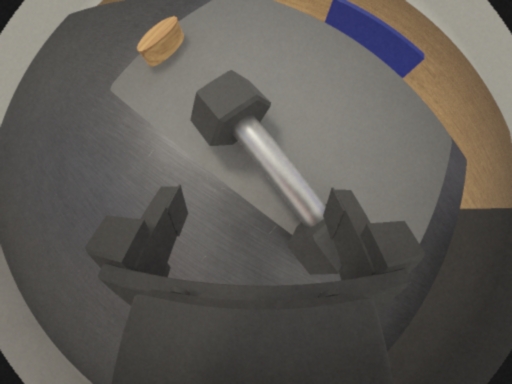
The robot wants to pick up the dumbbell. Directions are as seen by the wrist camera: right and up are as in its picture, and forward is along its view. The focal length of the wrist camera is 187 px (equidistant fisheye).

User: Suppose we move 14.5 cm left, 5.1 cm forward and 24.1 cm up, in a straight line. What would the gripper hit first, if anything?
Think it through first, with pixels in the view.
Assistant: Path of the gripper's tip: [255, 201] to [147, 14]
Height above the table: 9.2 cm to 5.6 cm
Nothing is in the way.
Answer: Nothing

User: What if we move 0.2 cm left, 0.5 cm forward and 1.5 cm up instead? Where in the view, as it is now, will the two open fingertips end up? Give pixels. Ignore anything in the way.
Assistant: [185, 170] and [319, 172]

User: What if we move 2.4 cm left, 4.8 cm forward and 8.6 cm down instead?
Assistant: [187, 298] and [267, 304]

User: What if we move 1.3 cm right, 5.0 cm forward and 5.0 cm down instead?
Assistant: [228, 262] and [315, 262]
